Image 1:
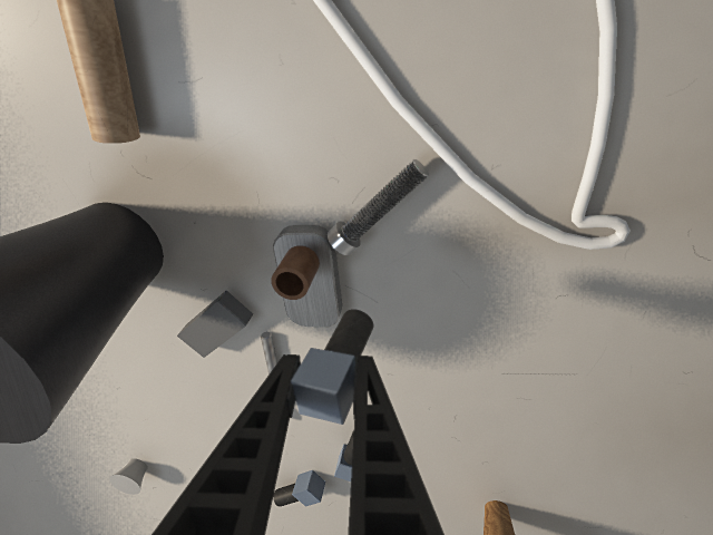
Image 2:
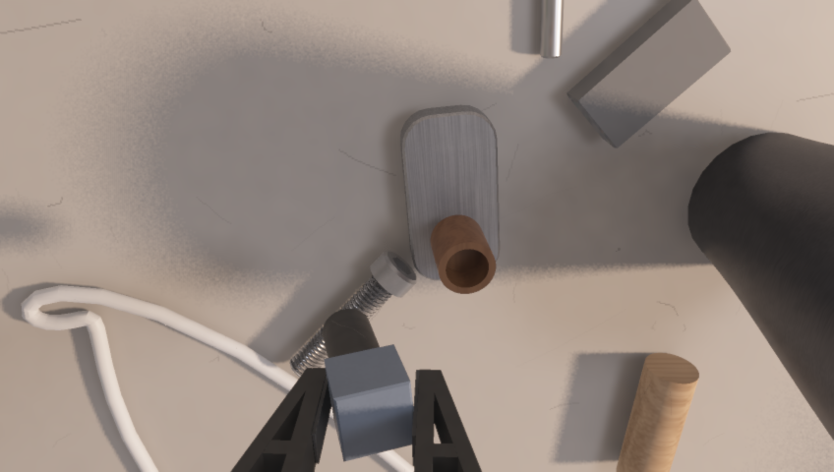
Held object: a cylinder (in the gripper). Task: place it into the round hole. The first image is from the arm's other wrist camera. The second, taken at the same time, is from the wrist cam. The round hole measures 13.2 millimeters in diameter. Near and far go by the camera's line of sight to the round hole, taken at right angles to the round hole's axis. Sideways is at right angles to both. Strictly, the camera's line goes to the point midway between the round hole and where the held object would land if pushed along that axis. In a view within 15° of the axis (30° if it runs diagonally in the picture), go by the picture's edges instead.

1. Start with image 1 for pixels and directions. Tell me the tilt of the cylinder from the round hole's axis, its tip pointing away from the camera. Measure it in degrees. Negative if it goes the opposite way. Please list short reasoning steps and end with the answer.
If it were straight, the cylinder would be seen about 39° from end-on
It's seen about 46° from end-on
Its tail end leans 46 - 39 = 7° away from the camera, so its tip points towards the camera
=> -7

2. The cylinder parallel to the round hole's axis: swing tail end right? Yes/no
Yes

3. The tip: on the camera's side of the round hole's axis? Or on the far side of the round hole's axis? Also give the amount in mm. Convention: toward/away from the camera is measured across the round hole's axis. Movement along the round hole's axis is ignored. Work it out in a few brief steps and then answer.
Image 1: tip at (359, 319), round hole at (289, 284)
Image 2: tip at (345, 328), round hole at (467, 268)
Let g be the gap along the axis, d the offset away from image 1's camera, and s the offset to the right in image 1
s ≈ 33.0 mm
In image 1 it looks -0.7 mm out along the axis: 0.62 g + 0.78 d - 0.11 s = -0.7
In image 2 it looks 4.1 mm out along the axis: 0.49 g - 0.67 d - 0.56 s = 4.1
Solving: g = 24.5 mm, d = -15.8 mm
=> 15.8 mm to the camera's side
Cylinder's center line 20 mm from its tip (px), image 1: (341, 355)
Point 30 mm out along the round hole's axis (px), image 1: (266, 325)
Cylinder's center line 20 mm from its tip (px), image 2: (358, 367)
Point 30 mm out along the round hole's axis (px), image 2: (486, 322)
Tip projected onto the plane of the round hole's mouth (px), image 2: (346, 283)
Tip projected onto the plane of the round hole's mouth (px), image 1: (368, 285)
